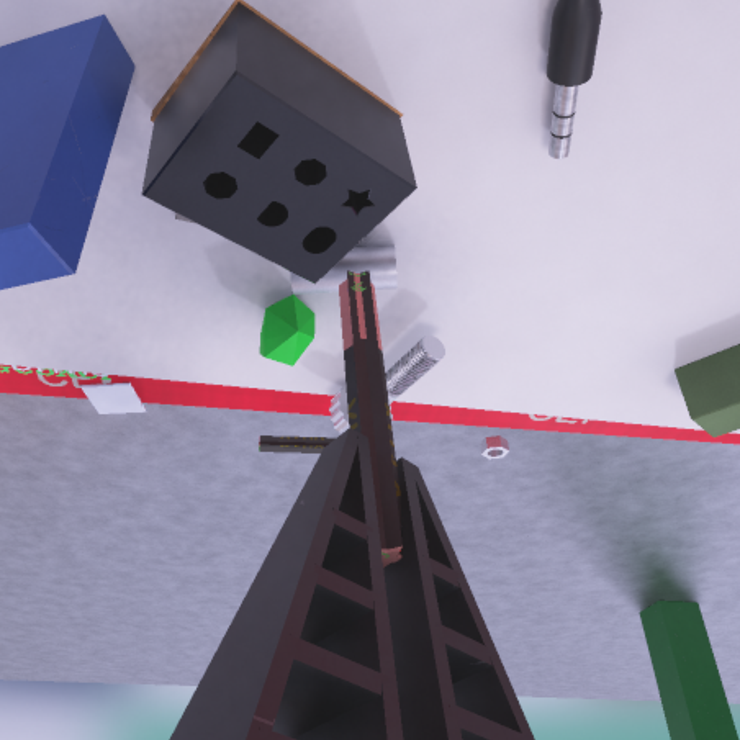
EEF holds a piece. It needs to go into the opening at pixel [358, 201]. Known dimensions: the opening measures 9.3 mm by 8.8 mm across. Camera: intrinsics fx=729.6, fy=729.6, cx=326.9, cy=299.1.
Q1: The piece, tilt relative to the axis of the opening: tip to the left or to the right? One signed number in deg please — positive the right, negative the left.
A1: 1
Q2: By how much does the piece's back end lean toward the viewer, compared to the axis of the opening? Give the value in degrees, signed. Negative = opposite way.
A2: 1
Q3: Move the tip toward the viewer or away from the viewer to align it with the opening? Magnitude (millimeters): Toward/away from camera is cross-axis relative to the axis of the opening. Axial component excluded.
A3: 5 mm away
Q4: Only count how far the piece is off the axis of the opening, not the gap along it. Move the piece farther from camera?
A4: Yes
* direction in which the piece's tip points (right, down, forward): [-0.04, -0.71, 0.70]
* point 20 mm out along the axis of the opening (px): (365, 250)
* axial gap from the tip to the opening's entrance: 36 mm
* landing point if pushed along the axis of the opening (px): (344, 187)
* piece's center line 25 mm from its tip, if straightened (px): (367, 362)
